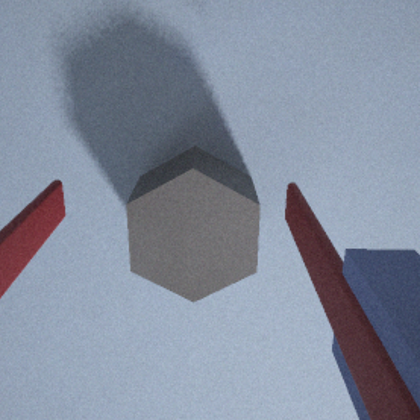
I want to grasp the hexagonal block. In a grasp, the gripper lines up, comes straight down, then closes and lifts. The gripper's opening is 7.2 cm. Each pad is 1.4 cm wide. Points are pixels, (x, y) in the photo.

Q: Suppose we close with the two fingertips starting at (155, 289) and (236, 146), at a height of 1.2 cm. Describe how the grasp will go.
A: It's held firmly, and lifts cleanly.
